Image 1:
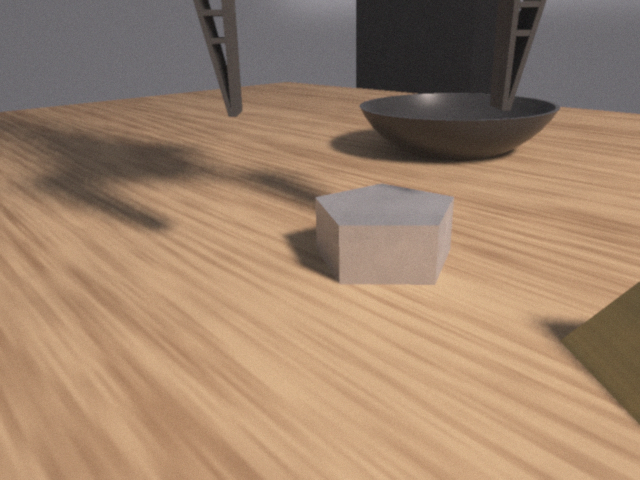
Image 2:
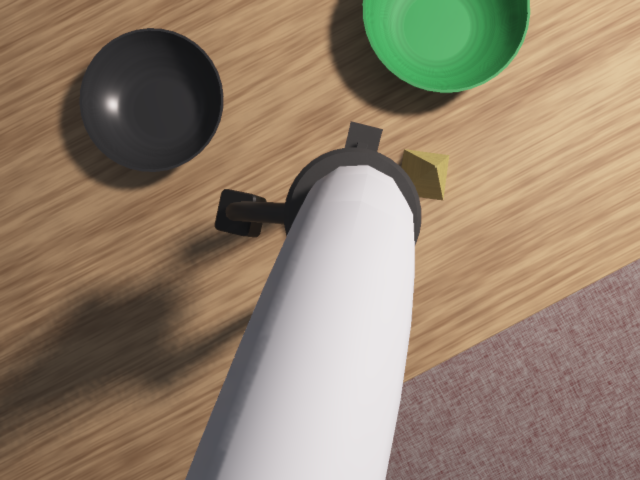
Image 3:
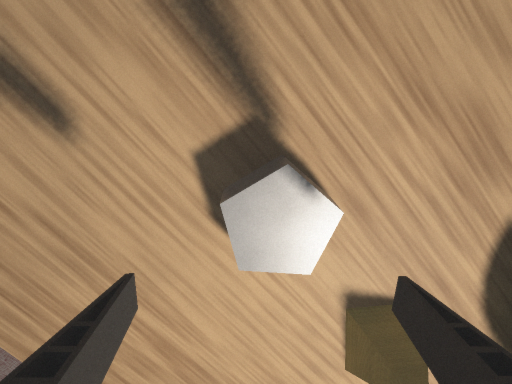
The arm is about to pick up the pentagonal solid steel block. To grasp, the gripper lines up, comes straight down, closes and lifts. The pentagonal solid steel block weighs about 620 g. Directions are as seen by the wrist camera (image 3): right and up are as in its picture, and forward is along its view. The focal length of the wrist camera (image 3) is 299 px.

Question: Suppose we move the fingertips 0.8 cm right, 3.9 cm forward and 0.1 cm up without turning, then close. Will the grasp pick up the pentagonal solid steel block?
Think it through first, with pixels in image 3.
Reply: Open fingertips: (181, 265) and (377, 267)
Their height above the table: 3.4 cm
Way in: clear.
Between the pads: nothing. They close 0.7 cm short of it.
Answer: No.

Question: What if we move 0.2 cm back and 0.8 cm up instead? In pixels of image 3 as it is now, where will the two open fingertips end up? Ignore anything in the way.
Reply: (134, 272) and (396, 275)

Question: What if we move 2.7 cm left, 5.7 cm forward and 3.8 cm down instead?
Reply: (128, 323) and (306, 324)

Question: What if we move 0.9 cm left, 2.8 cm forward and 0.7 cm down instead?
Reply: (140, 286) and (352, 288)

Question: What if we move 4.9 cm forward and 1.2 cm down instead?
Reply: (171, 283) and (355, 285)

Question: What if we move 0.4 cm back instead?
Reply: (132, 294) and (399, 296)

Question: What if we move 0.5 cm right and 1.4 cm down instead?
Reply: (147, 326) and (406, 327)

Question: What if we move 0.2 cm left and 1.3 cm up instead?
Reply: (131, 259) and (389, 262)

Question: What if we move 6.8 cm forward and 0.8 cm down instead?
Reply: (179, 267) and (345, 269)
